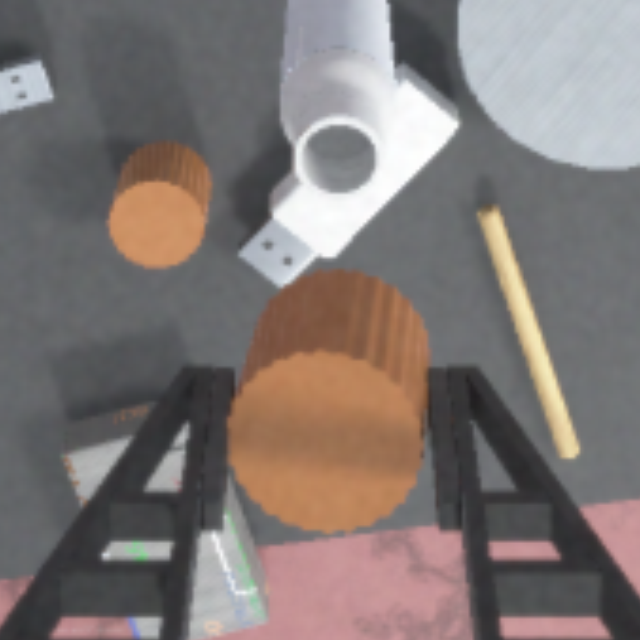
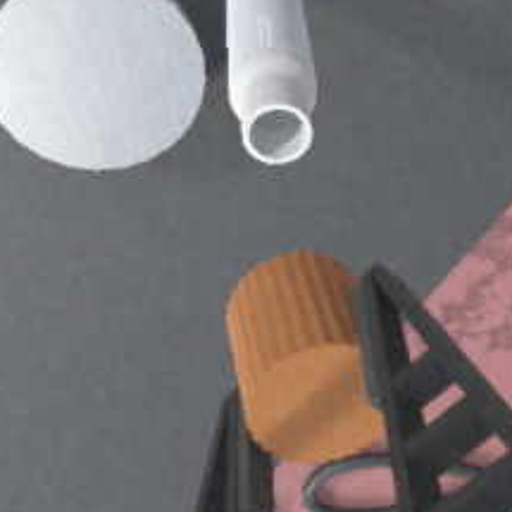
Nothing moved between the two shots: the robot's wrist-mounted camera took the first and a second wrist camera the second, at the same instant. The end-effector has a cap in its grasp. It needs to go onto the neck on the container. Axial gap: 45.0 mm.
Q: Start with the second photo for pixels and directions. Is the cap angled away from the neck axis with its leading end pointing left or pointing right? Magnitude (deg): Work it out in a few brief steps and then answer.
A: Leading end at (295, 308)
10 mm back along its center line: (310, 361)
If it were straight, that would be at (300, 362)
The difference has a component of 10.1 px right
At about 8.12 px/mm, that's 10.1 / 8.12 = 1.2 mm
Its rear end leans asin(1.2 / 10) = 7° that way, so its leading end points left
So: Left, 7°
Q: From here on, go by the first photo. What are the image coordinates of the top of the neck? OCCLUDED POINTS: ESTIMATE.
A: (339, 159)
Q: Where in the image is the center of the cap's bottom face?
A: (341, 351)
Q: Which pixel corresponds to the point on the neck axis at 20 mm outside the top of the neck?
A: (339, 233)
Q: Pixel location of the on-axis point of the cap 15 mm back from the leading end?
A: (327, 428)
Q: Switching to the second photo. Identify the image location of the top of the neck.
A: (277, 134)
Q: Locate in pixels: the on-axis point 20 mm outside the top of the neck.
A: (284, 200)
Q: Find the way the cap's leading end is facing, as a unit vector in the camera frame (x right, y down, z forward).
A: [-0.16, -0.43, 0.89]
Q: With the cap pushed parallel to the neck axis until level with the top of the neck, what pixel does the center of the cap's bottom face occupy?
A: (277, 134)
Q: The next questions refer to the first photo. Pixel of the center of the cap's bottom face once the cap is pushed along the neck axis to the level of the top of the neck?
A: (339, 159)
